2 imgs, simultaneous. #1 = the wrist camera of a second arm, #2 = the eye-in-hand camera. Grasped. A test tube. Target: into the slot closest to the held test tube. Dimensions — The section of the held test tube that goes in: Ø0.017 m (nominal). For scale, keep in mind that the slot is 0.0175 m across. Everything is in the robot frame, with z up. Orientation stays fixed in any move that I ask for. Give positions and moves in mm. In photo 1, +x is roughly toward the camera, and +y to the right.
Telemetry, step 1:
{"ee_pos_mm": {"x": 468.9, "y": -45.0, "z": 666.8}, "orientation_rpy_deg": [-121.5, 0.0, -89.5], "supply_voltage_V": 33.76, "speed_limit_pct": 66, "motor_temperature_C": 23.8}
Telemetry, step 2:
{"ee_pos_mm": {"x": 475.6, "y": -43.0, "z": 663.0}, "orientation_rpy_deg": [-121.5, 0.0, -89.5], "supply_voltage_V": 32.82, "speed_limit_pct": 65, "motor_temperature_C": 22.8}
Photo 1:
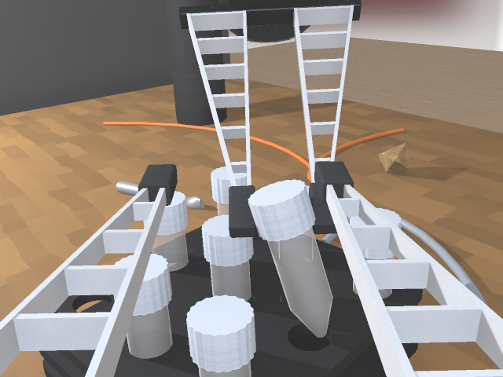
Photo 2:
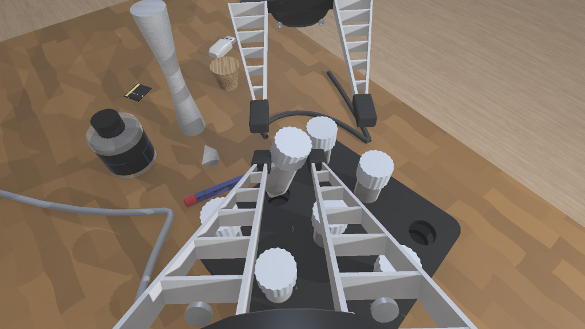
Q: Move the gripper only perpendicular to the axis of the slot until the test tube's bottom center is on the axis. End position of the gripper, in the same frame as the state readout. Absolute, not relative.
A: {"x": 475.8, "y": -47.4, "z": 663.0}

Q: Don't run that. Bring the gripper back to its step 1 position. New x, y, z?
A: {"x": 468.9, "y": -45.0, "z": 666.8}
